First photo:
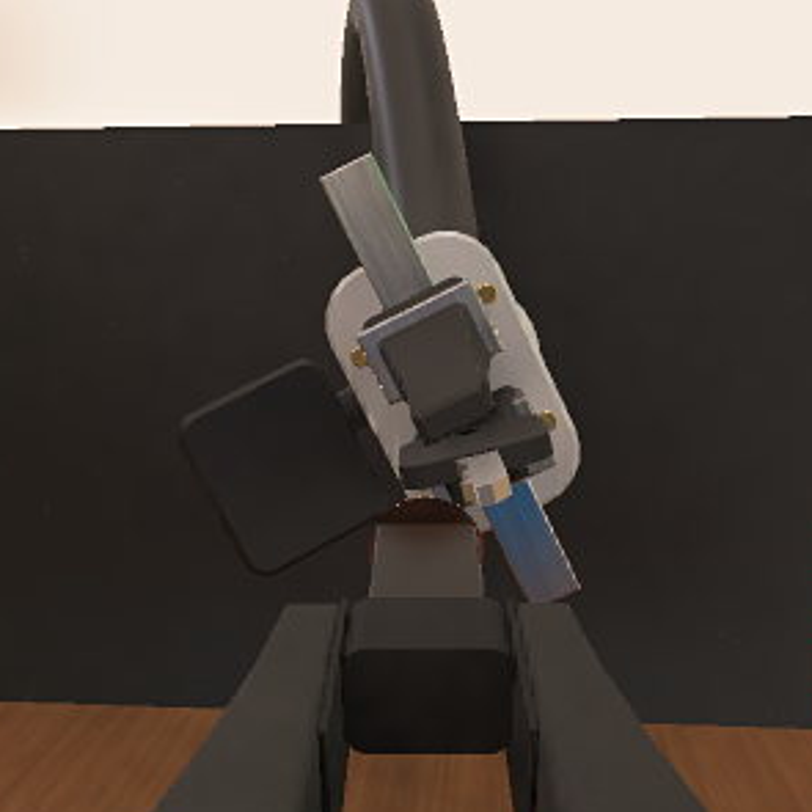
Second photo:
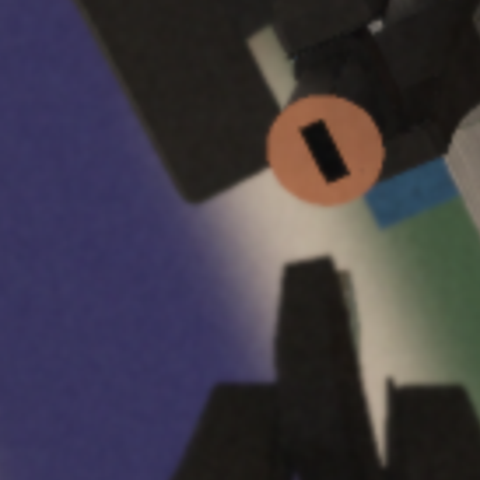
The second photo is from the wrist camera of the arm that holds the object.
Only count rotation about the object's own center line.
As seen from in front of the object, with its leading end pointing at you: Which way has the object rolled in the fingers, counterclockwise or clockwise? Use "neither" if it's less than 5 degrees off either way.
Clockwise
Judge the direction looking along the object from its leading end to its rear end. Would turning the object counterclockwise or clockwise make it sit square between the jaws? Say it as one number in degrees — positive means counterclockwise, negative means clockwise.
12.5
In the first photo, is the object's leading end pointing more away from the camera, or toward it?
Toward
